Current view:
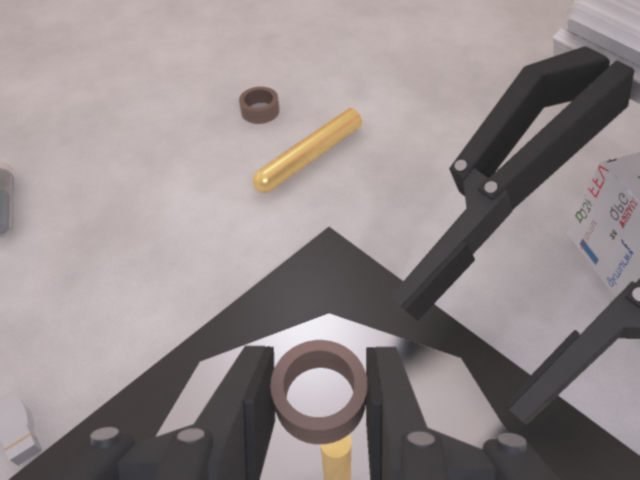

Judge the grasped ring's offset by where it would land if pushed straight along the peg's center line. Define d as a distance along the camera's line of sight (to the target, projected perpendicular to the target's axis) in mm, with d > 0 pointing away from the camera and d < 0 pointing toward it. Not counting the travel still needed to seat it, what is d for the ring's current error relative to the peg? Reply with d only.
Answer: 1.3
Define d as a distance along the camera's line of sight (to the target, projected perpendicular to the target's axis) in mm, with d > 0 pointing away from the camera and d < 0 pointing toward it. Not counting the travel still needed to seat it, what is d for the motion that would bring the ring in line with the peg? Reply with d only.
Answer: -1.3
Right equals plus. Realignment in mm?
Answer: 3.6 mm
